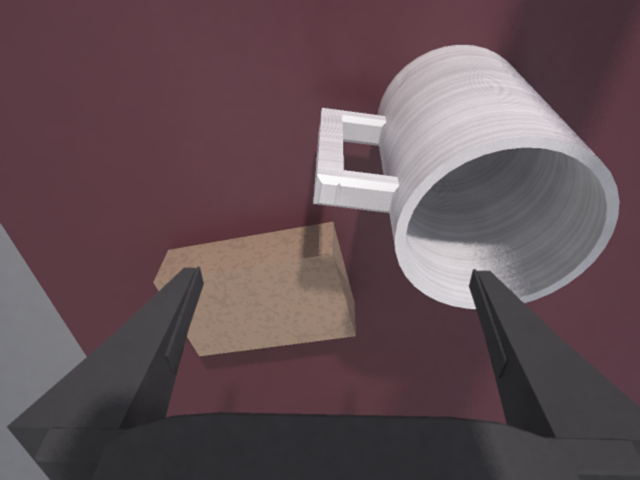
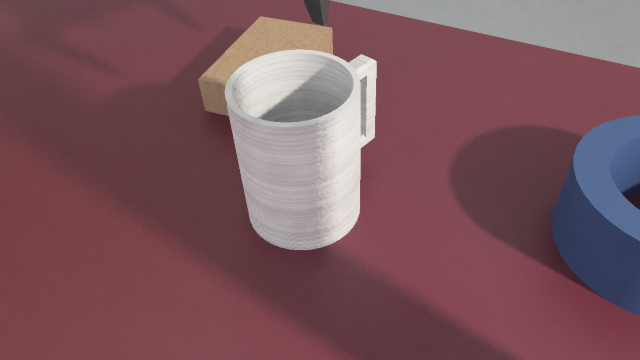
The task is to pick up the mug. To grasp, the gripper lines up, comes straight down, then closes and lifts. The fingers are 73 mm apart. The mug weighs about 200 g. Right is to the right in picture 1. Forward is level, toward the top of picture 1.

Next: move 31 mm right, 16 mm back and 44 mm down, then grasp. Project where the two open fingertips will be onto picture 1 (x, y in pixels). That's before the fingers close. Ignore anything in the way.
(320, 227) and (520, 228)

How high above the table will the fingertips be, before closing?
77 mm

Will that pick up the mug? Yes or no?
Yes

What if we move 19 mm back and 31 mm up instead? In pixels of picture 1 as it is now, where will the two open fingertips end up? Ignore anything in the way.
(185, 415) and (483, 421)

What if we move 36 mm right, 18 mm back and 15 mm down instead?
(332, 286) and (561, 288)

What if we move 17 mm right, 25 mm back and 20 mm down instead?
(276, 290) and (493, 292)

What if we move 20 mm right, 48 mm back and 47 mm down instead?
(293, 283) and (468, 285)

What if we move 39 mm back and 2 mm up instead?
(219, 368) and (447, 371)

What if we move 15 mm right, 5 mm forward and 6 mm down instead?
(256, 248) and (523, 250)

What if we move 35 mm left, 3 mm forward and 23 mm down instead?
(105, 214) and (339, 215)
